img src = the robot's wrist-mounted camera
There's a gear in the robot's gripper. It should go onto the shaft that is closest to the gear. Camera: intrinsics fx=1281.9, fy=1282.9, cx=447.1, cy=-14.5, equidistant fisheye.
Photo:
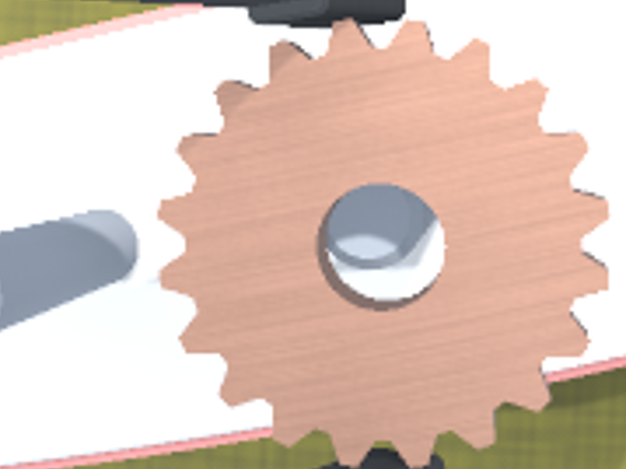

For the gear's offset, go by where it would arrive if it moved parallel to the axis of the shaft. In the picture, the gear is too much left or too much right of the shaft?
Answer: Too much right
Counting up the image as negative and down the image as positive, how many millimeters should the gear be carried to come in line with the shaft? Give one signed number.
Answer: -2.3 mm
